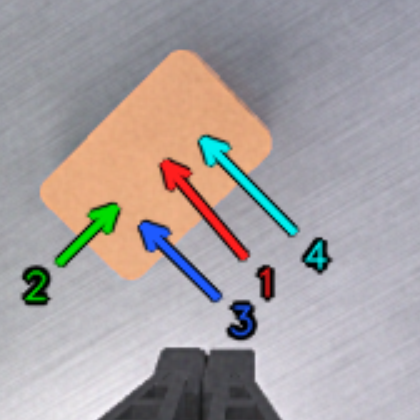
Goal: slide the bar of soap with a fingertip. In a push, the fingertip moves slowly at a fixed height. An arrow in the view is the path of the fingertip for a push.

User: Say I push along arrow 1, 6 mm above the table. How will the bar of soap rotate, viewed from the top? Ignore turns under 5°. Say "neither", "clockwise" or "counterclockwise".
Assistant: neither
